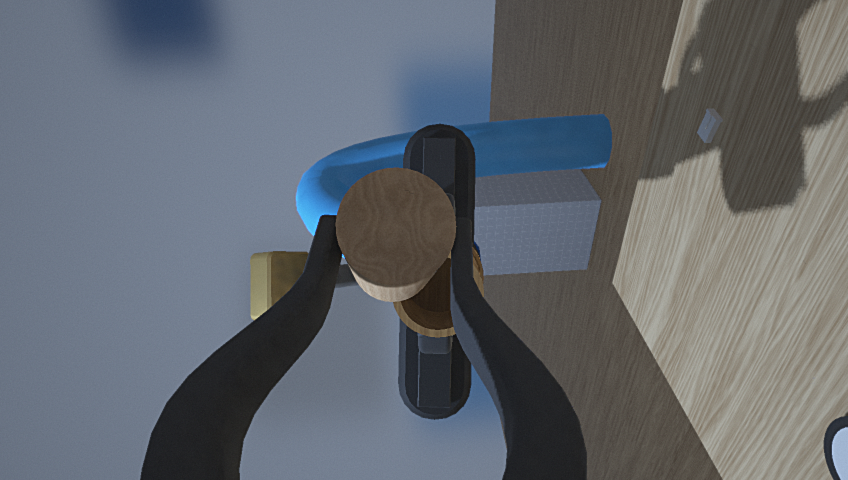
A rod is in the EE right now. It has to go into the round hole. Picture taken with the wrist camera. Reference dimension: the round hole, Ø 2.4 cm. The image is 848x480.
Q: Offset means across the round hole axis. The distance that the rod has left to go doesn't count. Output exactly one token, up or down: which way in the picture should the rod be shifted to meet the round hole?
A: down

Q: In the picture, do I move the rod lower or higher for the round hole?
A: Move it lower in the picture.

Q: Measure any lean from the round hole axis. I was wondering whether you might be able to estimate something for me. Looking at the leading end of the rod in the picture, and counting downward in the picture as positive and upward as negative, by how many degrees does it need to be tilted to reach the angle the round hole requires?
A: -20.8°

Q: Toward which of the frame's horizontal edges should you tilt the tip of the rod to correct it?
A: Toward the top edge

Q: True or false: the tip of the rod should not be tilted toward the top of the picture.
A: False

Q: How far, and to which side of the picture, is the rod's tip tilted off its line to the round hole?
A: 6.5° to the left

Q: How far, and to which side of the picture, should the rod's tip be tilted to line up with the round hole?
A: 6.5° to the right

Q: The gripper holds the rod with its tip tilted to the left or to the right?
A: The tip is tilted to the left.

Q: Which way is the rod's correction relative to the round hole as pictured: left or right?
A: Right

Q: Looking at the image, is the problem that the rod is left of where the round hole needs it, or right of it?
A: It's left of it.
